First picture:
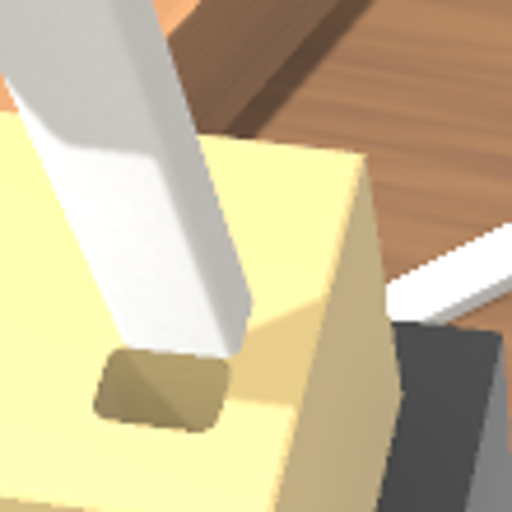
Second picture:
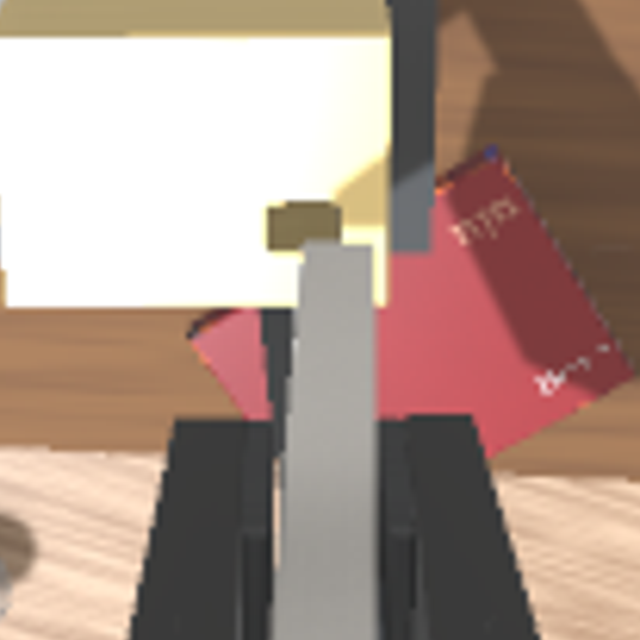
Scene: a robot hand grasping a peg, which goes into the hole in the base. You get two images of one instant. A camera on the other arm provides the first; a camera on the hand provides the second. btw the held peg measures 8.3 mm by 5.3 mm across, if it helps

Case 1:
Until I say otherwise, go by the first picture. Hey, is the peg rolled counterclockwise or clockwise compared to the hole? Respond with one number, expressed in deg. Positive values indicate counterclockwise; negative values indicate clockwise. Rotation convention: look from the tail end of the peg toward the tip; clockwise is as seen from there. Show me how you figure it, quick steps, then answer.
Across its tip, its midline runs from [129, 313] to [247, 326]
Matched to the hole, that would run from [130, 313] to [247, 326]
So it's rolled about 0°
Final answer: 0
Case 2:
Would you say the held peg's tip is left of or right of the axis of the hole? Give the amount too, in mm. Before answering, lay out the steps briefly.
Tip at [188, 319], hole at [162, 388]
Gap along the axis ≈ 10.0 mm
Pushed straight in, it lands at [213, 397]
Its miss has a component of 45.3 px right
Scale that way ≈ 13.89 px/mm
Offset = 45.3 / 13.89 = 3.3 mm
Final answer: right, 3.3 mm
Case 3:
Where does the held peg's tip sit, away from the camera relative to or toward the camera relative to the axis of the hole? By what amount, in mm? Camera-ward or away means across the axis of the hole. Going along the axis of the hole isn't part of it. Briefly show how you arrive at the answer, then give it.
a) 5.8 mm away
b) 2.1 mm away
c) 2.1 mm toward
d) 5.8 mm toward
The first picture: tip at [188, 319], hole at [162, 388]
The second picture: tip at [337, 262], hole at [302, 228]
Let g be the gap along the axis, d the offset away from the first picture's camera, and s the offset to the right in the first picture
s ≈ 3.3 mm
In the first picture it looks 3.8 mm out along the axis: 0.56 g + 0.83 d - 0.02 s = 3.8
In the second picture it looks 3.9 mm out along the axis: 0.37 g - 0.81 d - 0.45 s = 3.9
Solving: g = 10.0 mm, d = -2.1 mm
Final answer: c
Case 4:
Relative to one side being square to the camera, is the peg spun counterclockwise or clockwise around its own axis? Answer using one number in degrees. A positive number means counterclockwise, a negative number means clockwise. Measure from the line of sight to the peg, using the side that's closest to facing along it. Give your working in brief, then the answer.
Across its tip, its midline runs from [129, 313] to [247, 326]
Square to the camera, that would run from [130, 341] to [245, 298]
So it's rolled about 32° clockwise
Final answer: -32
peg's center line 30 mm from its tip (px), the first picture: [65, 8]
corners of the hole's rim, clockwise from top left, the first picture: [111, 343], [235, 359], [214, 435], [87, 418]
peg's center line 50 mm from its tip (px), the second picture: [329, 488]
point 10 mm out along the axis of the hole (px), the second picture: [303, 261]
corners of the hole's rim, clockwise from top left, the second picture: [262, 202], [342, 201], [342, 253], [263, 253]
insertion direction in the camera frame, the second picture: [0.02, -0.42, 0.91]
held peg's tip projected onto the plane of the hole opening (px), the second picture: [335, 229]
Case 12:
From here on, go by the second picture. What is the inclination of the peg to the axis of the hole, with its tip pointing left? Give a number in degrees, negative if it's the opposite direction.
-2
